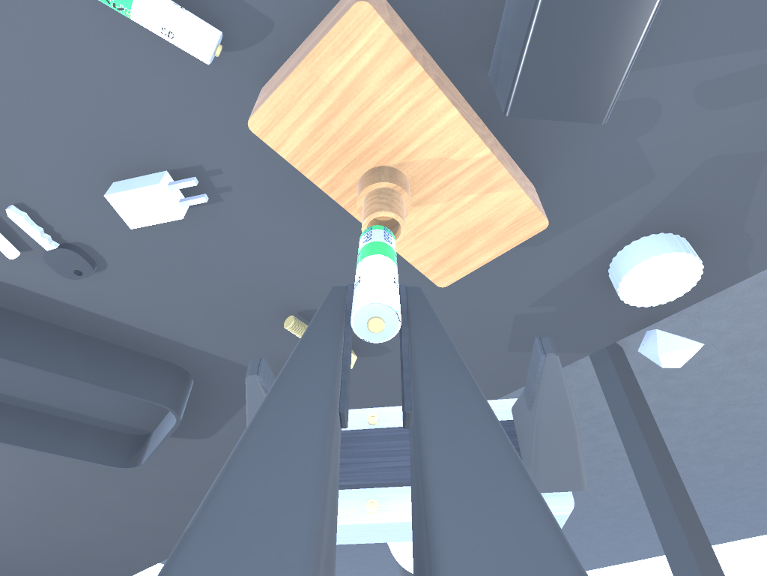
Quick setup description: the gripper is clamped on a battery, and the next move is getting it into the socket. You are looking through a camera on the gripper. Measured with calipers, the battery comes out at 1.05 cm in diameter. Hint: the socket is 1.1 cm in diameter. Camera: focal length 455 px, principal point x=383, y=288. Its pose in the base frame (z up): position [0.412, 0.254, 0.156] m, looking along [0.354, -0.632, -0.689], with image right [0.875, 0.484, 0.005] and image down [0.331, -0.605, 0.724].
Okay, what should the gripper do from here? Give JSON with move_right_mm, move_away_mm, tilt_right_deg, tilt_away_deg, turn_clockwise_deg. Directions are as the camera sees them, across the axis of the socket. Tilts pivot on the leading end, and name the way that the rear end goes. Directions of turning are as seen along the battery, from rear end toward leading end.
{"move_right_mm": 2.0, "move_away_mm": 3.7, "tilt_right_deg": 0, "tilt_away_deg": 18, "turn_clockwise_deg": 0}
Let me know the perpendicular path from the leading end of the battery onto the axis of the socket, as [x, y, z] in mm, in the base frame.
[3.5, -2.3, 0.0]
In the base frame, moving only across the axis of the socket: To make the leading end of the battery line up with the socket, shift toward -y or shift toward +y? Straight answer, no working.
-y
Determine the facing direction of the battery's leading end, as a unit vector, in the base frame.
[0.15, -0.28, -0.95]
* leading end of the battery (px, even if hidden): x=377, y=241
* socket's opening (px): x=383, y=230
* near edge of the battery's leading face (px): x=377, y=225
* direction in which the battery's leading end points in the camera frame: [0.00, -0.47, 0.88]
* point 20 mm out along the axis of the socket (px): x=384, y=275
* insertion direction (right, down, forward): [0.00, -0.72, 0.69]
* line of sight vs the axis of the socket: 39°
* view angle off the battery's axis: 22°
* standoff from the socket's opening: 9.8 mm
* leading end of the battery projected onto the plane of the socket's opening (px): x=377, y=220
